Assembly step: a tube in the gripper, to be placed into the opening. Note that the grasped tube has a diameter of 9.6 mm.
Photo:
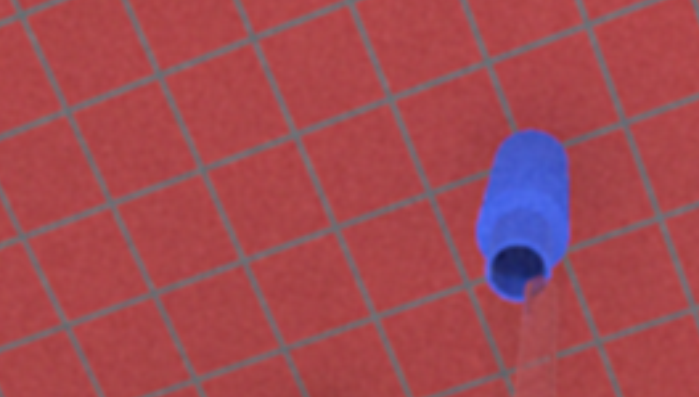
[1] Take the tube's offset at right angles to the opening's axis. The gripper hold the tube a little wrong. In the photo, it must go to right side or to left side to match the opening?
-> Left side
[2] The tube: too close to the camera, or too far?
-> Too far
